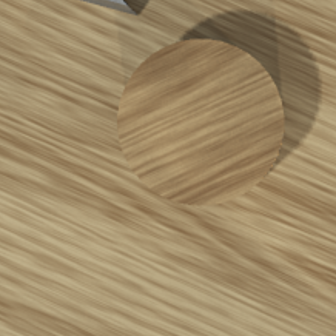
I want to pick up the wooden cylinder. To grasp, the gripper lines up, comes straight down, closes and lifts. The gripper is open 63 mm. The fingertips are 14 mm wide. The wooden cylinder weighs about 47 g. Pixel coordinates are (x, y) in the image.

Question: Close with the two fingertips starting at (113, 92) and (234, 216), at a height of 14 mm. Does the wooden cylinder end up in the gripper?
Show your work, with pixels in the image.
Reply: Way in: clear.
The fingers overlap it by 16 mm from their tips.
Width at the pads: 54 mm
Once gripped, the pads press on it about 15° from head-on.
Weight: about 47 g
Center of mass: (204, 123), 15 mm horizontally from the middle of where it's gripped
The pads can hold that.
Answer: Yes
